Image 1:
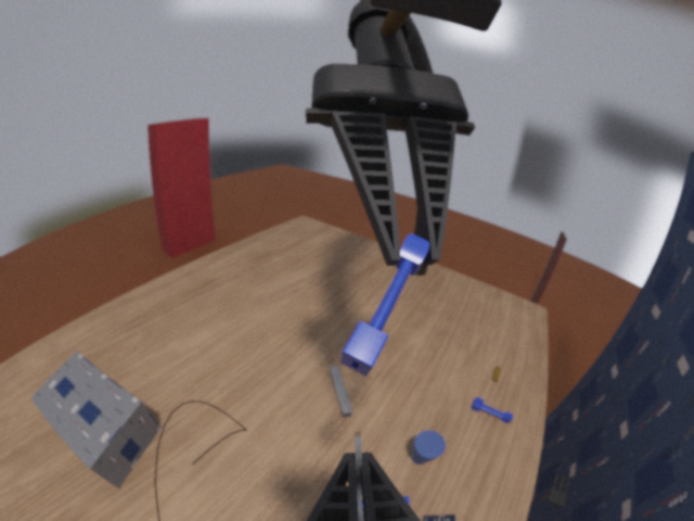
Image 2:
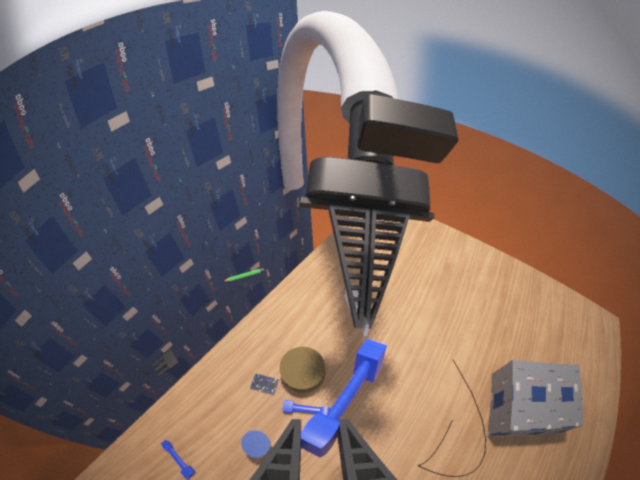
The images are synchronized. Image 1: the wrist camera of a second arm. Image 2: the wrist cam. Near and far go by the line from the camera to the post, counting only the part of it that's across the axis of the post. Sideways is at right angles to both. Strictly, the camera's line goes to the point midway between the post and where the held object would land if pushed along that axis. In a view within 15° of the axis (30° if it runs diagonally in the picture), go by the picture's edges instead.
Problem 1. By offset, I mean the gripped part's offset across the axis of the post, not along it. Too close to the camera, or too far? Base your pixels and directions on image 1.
Too far.

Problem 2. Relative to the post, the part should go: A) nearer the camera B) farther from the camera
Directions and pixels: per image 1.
A

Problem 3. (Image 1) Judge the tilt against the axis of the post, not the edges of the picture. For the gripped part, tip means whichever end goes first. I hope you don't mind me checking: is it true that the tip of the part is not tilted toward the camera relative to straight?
No

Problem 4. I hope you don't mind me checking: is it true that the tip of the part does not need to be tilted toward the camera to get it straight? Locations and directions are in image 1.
Yes

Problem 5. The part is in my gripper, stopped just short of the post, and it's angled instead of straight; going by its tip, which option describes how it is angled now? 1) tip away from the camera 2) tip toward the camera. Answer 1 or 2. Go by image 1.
2

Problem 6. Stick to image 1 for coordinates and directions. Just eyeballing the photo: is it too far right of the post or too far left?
It's too far left.

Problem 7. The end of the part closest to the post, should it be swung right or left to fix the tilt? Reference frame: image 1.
It should be swung right.

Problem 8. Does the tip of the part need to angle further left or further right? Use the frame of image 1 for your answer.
Further right
